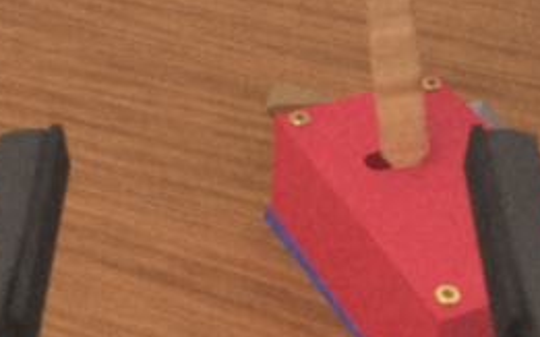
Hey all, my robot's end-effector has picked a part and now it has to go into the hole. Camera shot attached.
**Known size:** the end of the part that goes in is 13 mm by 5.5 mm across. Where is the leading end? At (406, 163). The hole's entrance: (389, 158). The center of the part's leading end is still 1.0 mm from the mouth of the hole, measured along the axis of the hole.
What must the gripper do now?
Swing the part's tail end 13° right and 6° closer to the camera, pivoting on its leading end. Twist it 24° counterclockwise, as seen from its tail end. Move the part 5 mm left and 3 mm farther from the camera. Then guide it straight in.
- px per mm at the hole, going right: 3.6
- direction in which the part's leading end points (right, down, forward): [0.16, 0.83, 0.53]
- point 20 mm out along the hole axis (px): (397, 100)
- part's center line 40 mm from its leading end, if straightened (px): (426, 42)
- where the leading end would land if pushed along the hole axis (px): (405, 166)
